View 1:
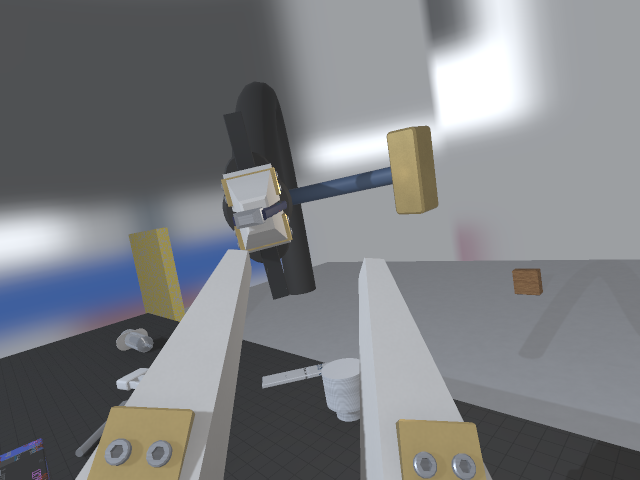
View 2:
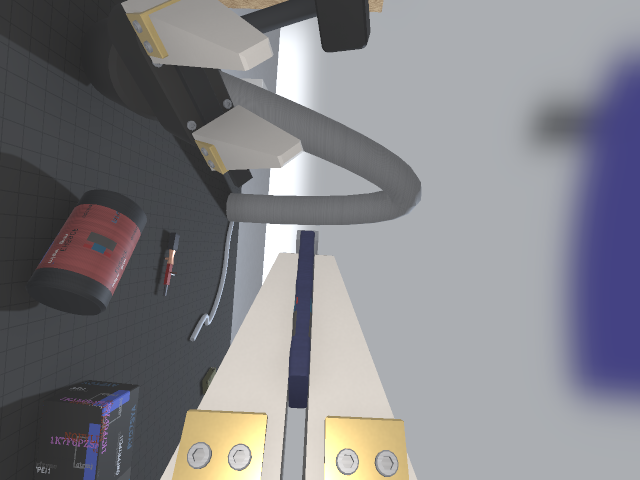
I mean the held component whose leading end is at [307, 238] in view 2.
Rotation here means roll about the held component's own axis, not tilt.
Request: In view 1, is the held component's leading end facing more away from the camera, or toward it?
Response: toward
